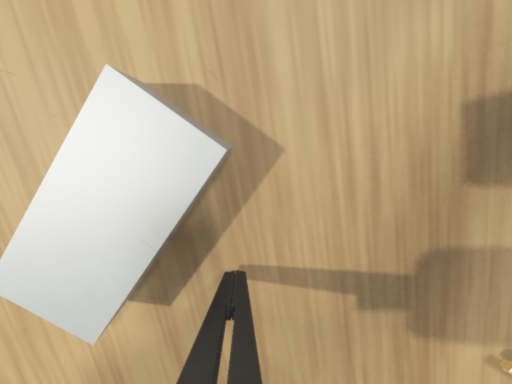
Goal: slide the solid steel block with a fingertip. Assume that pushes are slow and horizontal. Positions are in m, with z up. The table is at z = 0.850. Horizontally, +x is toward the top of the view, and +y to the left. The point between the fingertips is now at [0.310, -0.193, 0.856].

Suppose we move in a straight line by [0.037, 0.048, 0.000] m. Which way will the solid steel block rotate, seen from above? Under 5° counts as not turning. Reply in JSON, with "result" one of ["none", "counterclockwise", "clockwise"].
{"result": "none"}

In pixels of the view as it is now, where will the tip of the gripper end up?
[134, 208]
